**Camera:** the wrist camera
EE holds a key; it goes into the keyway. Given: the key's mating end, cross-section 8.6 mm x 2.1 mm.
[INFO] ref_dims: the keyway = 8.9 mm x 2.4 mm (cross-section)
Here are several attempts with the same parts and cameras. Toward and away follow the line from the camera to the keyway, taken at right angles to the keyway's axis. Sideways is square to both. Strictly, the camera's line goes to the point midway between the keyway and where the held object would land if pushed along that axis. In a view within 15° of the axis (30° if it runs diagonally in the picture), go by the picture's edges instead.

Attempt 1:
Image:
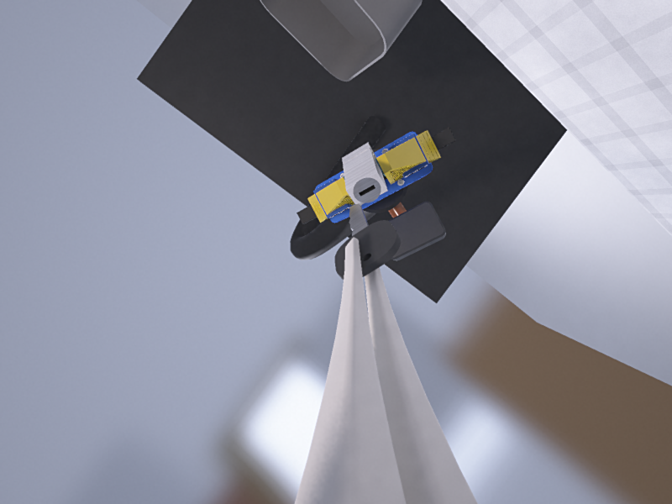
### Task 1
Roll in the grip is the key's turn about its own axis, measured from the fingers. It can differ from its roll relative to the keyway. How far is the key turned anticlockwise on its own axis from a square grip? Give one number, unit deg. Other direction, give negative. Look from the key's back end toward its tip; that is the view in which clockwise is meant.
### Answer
-22
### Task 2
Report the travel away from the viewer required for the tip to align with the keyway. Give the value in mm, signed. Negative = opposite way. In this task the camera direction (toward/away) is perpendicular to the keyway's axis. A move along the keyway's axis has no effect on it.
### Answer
-6
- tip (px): (352, 207)
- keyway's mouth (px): (367, 190)
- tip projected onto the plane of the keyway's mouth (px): (352, 203)
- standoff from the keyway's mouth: 5 mm

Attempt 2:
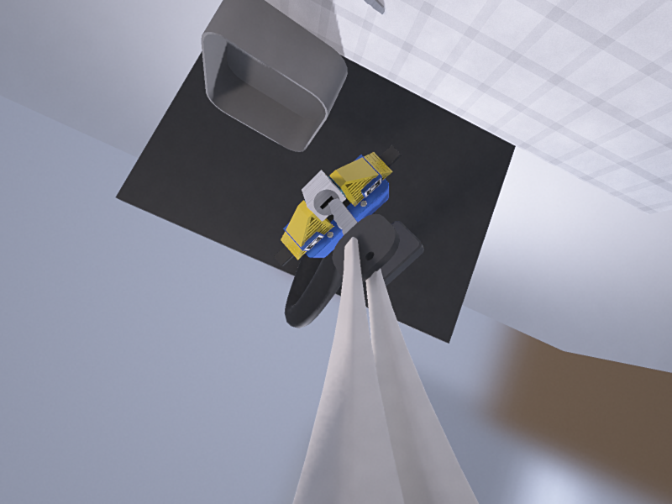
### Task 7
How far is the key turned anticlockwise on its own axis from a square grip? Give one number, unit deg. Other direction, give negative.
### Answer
-15
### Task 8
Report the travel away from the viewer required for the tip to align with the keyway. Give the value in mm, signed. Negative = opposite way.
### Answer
2
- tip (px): (331, 203)
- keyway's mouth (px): (326, 202)
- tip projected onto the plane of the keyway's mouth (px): (328, 198)
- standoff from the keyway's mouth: 11 mm

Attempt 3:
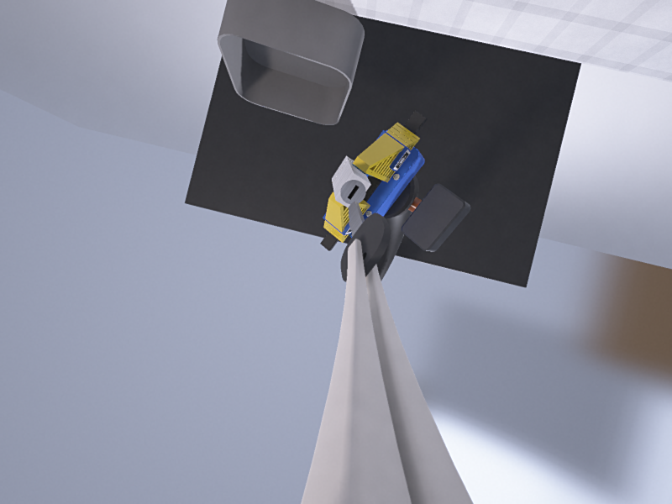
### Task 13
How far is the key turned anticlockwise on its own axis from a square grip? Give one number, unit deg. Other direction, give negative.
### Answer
0
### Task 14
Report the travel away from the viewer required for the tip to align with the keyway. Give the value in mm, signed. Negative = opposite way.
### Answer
-1
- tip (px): (351, 206)
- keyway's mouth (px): (353, 192)
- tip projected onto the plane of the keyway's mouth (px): (347, 195)
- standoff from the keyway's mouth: 17 mm

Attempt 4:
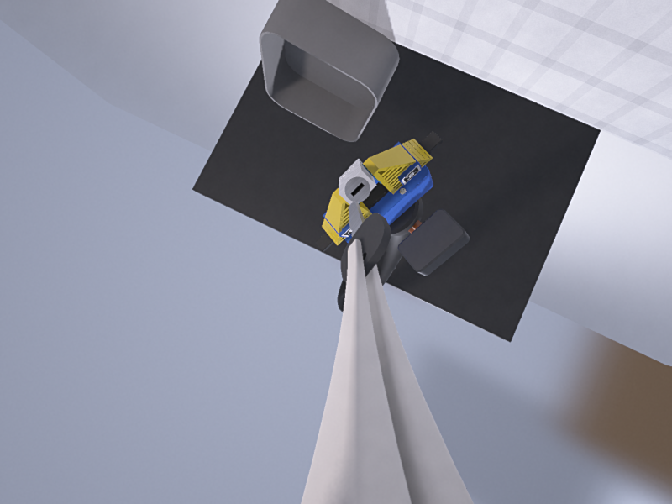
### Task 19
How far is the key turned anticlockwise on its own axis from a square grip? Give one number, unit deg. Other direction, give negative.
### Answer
0
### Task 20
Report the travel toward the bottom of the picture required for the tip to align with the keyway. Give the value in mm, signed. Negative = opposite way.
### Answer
-4
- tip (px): (351, 206)
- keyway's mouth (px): (357, 189)
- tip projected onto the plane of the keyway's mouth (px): (350, 197)
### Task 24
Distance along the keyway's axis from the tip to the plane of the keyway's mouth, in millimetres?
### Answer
Unclear from nearly end-on: probably 7 to 26 mm. A look from the side would help.

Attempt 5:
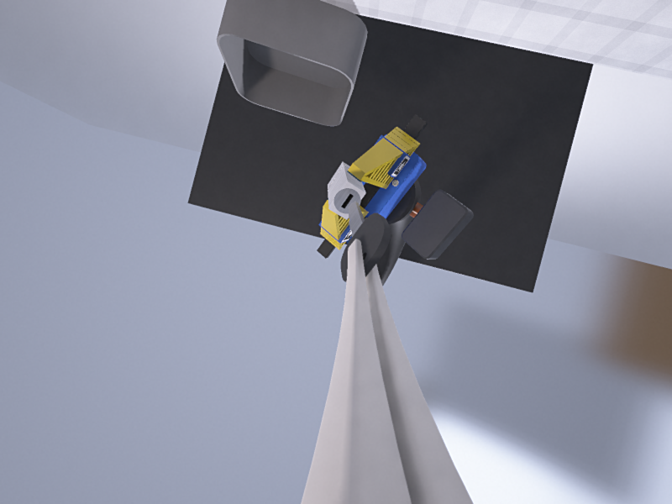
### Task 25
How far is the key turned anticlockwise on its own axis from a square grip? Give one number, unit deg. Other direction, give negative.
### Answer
0
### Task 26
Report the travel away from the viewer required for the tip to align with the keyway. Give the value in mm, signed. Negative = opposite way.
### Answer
0
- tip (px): (351, 206)
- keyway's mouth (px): (347, 201)
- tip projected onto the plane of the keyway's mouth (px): (350, 201)
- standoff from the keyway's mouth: 8 mm

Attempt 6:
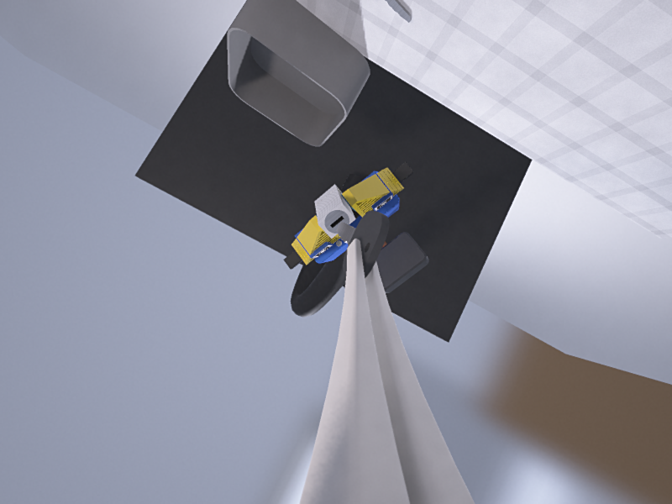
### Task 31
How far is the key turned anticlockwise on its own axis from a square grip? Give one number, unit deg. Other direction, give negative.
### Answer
6
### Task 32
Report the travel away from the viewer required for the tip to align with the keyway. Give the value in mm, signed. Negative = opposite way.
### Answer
2
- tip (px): (338, 229)
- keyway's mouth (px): (337, 221)
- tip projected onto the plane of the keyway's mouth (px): (336, 219)
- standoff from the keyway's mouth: 14 mm

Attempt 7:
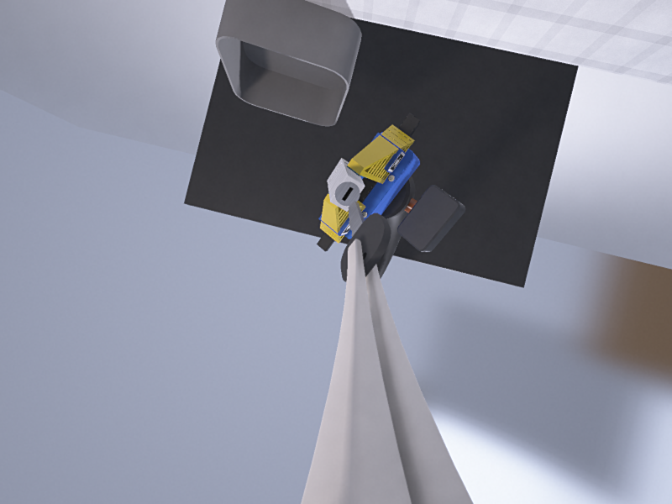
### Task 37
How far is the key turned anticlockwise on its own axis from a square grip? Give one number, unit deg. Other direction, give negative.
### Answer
0
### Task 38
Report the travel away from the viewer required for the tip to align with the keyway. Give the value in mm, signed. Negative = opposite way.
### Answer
0
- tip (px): (351, 206)
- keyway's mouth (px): (347, 194)
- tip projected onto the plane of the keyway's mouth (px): (347, 194)
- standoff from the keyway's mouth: 20 mm
